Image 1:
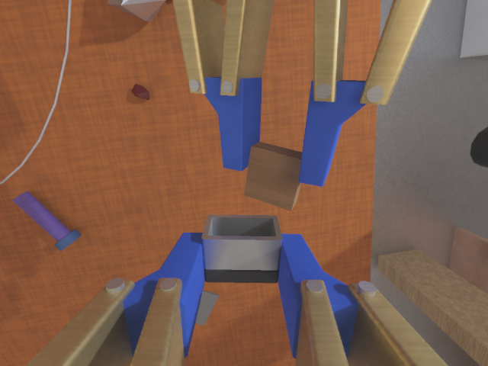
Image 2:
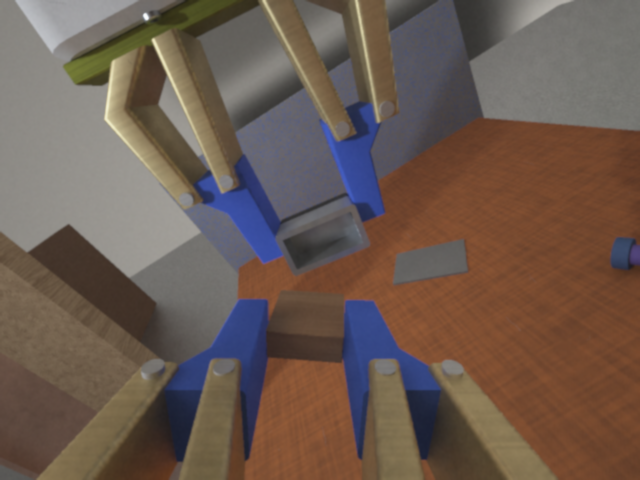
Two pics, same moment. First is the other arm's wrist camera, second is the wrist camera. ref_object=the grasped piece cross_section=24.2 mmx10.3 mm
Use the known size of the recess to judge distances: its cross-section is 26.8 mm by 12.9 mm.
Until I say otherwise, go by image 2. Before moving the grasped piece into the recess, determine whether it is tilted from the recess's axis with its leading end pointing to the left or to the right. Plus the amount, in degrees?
Right, 6°
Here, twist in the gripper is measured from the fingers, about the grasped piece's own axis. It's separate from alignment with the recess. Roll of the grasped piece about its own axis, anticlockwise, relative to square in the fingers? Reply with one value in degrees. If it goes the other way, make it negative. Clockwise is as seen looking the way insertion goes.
0
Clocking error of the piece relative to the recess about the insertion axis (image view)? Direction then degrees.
CW 25 deg
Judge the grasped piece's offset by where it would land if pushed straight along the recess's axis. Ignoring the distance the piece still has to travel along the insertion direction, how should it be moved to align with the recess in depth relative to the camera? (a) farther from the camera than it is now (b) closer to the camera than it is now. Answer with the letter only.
b
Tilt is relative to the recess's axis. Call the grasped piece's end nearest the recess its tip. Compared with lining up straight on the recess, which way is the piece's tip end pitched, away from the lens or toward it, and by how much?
Toward the lens, 2°
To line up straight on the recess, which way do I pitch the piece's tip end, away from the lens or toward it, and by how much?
Away from the lens, 2°
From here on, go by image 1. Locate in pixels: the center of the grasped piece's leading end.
(270, 198)
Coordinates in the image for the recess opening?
(242, 226)
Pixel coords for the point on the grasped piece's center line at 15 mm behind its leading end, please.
(275, 171)
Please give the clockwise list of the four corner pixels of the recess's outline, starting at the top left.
(211, 217), (272, 218), (276, 236), (207, 235)
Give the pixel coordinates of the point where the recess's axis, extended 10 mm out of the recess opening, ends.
(242, 205)
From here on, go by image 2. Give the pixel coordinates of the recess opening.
(323, 241)
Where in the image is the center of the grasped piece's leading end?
(312, 303)
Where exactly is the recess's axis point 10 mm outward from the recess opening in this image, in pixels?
(324, 251)
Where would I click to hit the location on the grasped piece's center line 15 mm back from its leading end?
(307, 327)
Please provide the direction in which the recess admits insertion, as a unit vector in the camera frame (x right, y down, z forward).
[-0.03, -0.33, 0.94]
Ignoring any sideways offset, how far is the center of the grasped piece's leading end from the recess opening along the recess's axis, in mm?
1.6 mm
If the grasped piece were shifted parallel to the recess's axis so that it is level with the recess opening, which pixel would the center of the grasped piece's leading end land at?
(312, 301)
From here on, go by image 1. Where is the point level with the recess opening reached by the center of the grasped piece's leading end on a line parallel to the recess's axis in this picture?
(270, 201)
